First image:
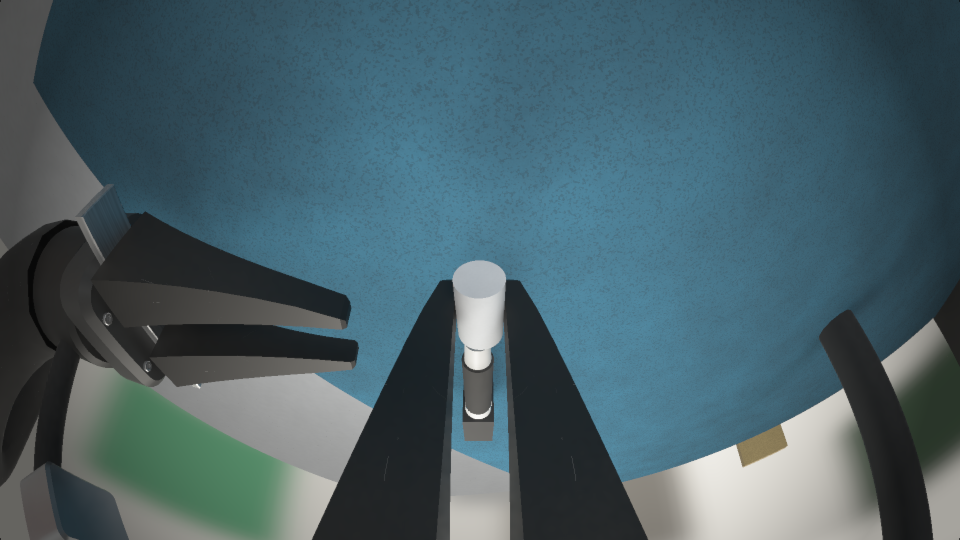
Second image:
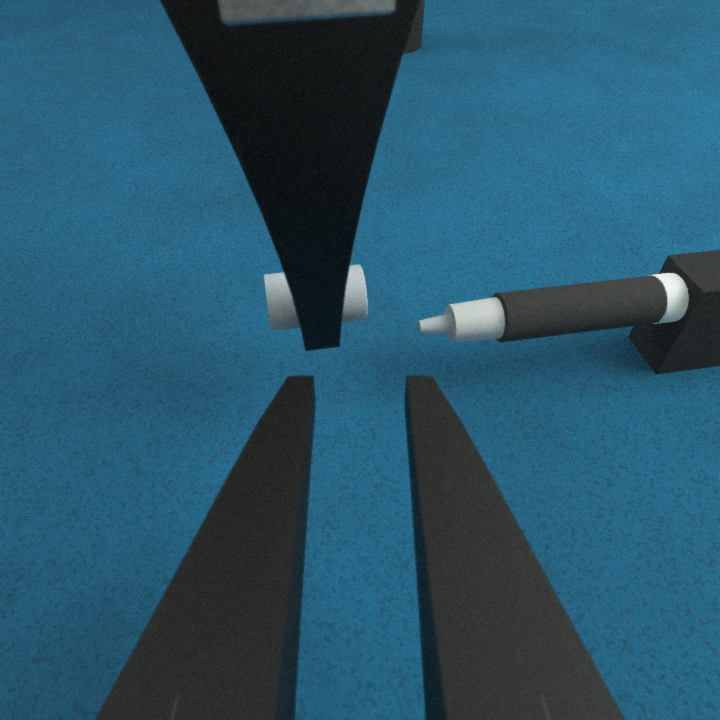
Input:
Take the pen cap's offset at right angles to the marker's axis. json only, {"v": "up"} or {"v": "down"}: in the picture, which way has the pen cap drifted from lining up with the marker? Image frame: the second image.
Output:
{"v": "up"}

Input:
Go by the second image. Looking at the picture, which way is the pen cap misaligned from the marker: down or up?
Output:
Up

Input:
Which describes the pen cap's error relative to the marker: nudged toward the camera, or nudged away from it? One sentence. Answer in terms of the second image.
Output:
It's nudged toward the camera.

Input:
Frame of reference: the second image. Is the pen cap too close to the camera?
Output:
Yes.

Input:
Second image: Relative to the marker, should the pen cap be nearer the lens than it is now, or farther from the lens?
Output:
Farther
